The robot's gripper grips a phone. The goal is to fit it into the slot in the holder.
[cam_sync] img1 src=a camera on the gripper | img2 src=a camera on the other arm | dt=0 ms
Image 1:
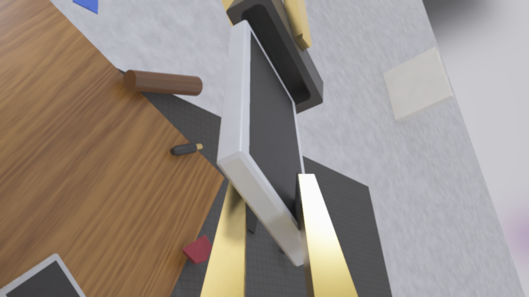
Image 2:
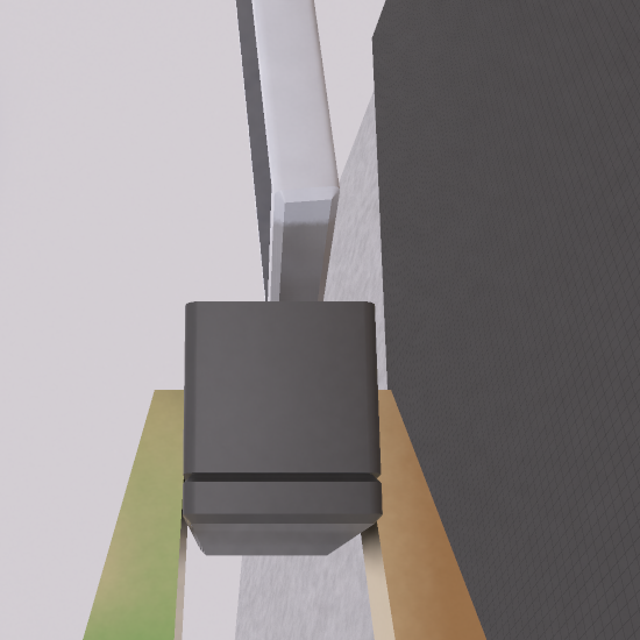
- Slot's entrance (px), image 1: (276, 58)
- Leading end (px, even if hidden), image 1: (264, 67)
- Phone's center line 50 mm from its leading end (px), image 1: (266, 114)
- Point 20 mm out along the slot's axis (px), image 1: (273, 71)
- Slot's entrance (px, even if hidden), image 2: (271, 366)
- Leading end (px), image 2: (300, 283)
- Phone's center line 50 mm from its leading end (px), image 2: (272, 45)
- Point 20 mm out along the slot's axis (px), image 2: (270, 253)
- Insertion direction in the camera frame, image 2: [0.00, 0.96, -0.26]
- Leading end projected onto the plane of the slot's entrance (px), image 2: (301, 362)
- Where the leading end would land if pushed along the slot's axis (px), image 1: (267, 58)

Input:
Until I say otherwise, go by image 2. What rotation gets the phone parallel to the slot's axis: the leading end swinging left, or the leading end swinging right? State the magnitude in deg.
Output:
Left, 5°

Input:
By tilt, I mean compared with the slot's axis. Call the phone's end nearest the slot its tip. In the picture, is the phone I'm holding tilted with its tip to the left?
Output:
No

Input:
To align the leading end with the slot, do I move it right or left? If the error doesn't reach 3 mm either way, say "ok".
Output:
Left

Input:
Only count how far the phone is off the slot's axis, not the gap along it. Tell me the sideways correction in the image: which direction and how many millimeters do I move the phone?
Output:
Left, 5.0 mm

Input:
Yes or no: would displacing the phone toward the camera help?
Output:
No

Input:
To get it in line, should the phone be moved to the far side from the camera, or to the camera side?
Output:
To the far side from the camera, 2.0 mm.

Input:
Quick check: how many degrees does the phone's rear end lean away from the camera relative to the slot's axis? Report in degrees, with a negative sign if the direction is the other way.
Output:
8

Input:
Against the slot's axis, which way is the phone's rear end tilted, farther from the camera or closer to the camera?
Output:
Farther

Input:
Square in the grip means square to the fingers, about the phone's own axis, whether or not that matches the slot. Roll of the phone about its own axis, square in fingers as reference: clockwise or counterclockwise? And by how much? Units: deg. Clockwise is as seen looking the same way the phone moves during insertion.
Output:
Counterclockwise, 29°
